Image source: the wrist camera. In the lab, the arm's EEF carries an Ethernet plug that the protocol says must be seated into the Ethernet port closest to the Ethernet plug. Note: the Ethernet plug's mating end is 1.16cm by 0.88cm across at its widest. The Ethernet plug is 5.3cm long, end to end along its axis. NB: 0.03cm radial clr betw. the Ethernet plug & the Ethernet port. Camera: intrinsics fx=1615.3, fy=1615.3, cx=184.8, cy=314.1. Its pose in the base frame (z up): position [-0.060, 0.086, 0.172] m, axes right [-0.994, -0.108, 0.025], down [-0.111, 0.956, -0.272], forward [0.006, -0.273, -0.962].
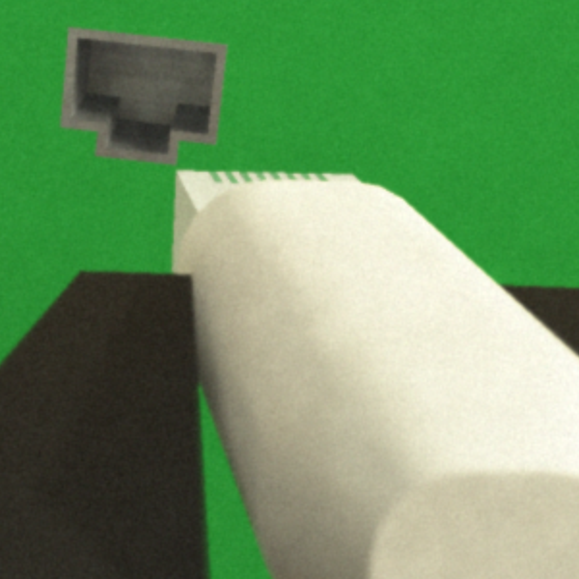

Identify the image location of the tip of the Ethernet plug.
(261, 221)
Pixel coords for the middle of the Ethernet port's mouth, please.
(143, 86)
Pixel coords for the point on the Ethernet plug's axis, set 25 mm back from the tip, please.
(337, 332)
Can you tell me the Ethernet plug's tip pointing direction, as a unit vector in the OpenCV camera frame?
[-0.11, -0.28, 0.95]
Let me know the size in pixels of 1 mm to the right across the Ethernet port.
11.4
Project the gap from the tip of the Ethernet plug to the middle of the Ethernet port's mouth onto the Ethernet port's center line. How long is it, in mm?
Unclear from nearly end-on: roughly 35 to 50 mm. A look from the side would help.
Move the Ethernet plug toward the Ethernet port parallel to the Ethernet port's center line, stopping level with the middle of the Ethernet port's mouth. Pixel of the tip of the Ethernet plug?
(258, 124)
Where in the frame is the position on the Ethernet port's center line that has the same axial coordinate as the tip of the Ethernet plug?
(107, 170)
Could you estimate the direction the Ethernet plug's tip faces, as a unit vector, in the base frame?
[0.15, -0.52, -0.84]
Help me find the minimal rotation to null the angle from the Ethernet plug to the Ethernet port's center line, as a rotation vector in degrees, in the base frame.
[-1, 7, -5]
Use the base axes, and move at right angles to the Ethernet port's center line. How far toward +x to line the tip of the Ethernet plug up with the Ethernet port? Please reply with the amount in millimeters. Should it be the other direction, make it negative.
10.4
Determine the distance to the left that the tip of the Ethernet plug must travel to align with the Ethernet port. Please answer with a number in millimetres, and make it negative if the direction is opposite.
10.1
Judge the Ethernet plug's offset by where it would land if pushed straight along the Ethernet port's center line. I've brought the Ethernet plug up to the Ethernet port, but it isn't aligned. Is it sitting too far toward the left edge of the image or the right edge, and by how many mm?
The right edge, 10.1 mm
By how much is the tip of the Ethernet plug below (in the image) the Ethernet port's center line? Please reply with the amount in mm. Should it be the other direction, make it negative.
3.3
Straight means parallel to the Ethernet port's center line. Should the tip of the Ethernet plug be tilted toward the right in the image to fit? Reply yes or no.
yes
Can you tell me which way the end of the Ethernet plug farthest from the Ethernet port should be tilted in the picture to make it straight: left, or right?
Left
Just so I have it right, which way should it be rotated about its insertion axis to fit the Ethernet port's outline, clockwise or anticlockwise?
Clockwise
